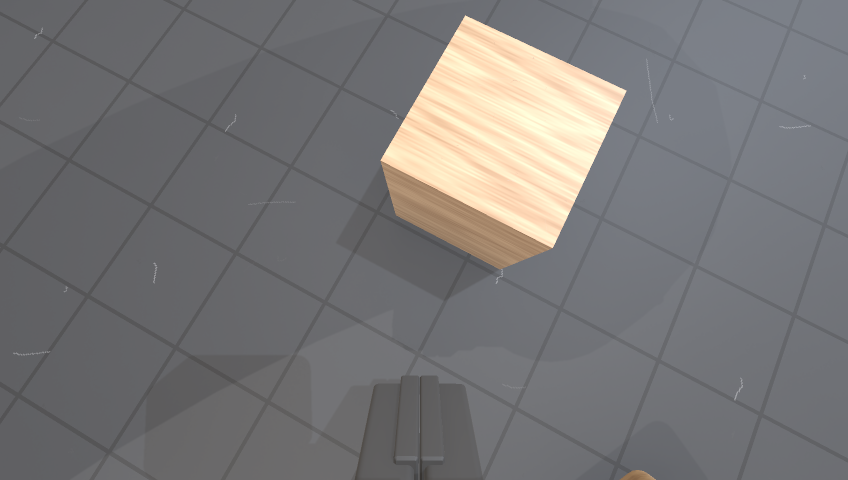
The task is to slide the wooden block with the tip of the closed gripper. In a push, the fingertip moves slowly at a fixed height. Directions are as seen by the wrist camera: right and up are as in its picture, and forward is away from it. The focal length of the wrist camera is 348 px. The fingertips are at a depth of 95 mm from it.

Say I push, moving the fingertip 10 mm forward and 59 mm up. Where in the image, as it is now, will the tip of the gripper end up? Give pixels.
(420, 186)

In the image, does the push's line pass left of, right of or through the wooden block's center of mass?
Left of it

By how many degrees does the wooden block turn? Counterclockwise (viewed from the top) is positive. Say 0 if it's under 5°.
-18
